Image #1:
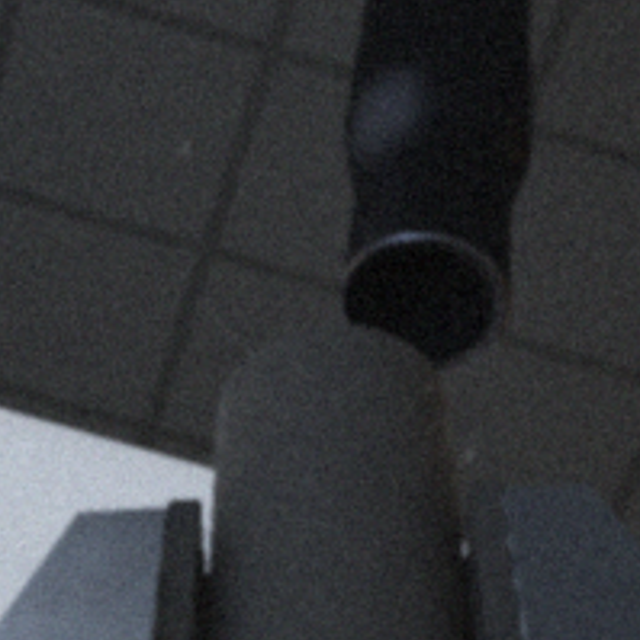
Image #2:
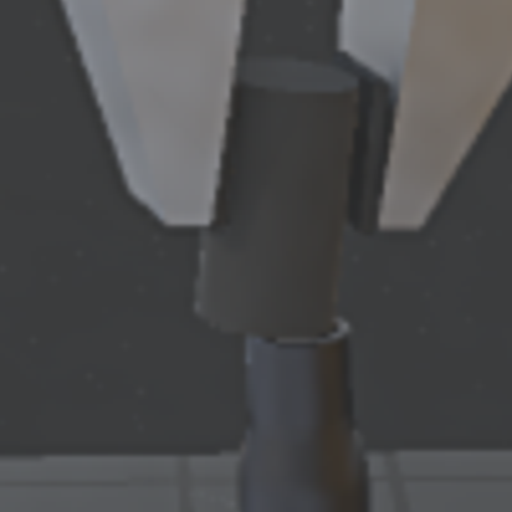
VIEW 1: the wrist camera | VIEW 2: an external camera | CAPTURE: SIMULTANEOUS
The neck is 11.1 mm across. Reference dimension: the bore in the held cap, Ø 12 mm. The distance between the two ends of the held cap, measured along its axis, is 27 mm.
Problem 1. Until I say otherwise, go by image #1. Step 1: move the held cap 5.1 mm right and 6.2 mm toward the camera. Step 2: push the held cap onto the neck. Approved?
Not yet. Tilt the held cap's tail end 8° left, pivoting on its leading end. Then make that move, and guide it straight on.
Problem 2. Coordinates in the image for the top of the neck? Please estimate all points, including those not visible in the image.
(424, 305)
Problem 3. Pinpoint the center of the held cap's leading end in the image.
(333, 410)
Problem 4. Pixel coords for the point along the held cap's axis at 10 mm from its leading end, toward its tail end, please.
(336, 550)
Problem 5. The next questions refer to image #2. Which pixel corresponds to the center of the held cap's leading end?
(264, 319)
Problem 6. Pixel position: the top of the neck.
(297, 327)
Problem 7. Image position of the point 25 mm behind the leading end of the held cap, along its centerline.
(286, 96)
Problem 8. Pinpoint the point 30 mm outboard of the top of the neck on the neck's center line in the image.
(285, 64)
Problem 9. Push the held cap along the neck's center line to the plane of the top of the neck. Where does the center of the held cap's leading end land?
(265, 349)
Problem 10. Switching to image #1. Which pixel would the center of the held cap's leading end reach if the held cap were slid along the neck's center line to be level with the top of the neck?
(339, 370)
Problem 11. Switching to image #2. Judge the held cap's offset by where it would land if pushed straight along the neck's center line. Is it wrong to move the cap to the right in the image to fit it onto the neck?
No
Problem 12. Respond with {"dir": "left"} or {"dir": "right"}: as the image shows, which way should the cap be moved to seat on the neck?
{"dir": "right"}
